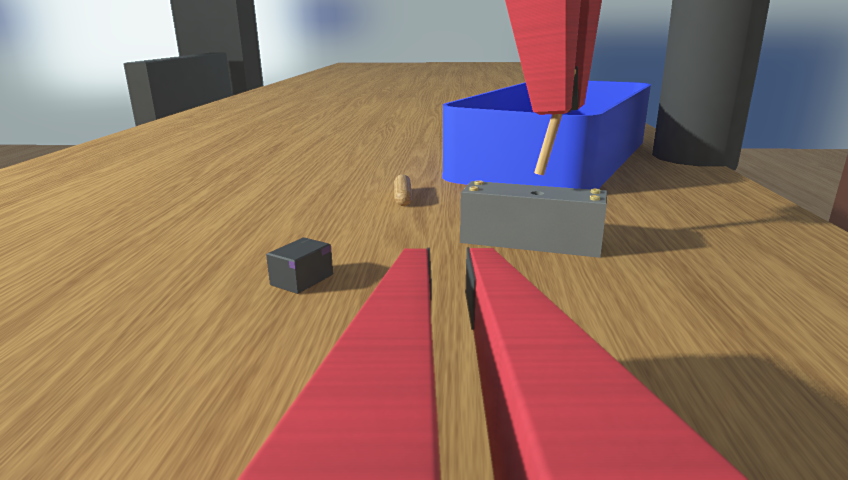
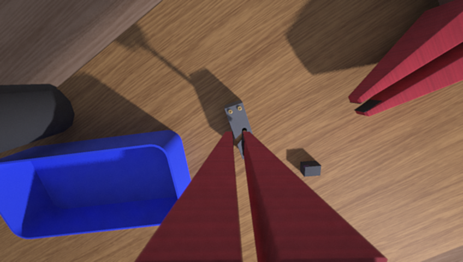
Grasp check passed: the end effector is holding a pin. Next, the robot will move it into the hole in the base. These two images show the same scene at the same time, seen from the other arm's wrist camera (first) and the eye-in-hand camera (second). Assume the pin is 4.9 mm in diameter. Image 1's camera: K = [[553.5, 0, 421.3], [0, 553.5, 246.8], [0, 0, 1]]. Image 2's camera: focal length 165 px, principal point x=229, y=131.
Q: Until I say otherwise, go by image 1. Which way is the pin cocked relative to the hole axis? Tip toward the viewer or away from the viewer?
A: Toward
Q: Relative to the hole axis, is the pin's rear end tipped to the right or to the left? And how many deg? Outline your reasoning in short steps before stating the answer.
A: Tip at x=539, y=174
20 mm back along its center line: x=551, y=133
If it were straight, that would be at x=542, y=133
The difference has a component of 9.3 px to the right
At about 2.13 px/mm, that's 9.3 / 2.13 = 4.4 mm
Its rear end leans asin(4.4 / 20) = 13° that way, so its tip points to the left
Answer: Right, 13°
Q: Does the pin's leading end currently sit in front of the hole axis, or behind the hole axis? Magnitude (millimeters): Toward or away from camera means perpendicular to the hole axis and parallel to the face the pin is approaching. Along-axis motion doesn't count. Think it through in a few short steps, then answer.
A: Image 1: tip at x=539, y=174, hole at x=537, y=193
Image 2: tip at x=244, y=132, hole at x=244, y=130
Let g be the gap along the axis, d the offset away from image 1's camera, and s the offset to the right in image 1
s ≈ 0.3 mm
In image 1 it looks 9.2 mm out along the axis: 0.96 g + 0.28 d = 9.2
In image 2 it looks -0.7 mm across the axis (right is positive): -0.99 d - 0.11 s = -0.7
Solving: g = 9.4 mm, d = 0.7 mm
Answer: Behind, 0.7 mm
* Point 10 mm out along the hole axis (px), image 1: x=538, y=173
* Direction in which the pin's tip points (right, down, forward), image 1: [-0.24, 0.94, 0.24]
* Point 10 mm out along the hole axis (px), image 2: x=245, y=132
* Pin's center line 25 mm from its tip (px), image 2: x=240, y=136
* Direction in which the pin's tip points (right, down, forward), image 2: [0.25, -0.17, 0.95]
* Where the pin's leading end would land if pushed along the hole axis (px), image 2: x=243, y=130
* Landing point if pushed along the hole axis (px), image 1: x=537, y=192
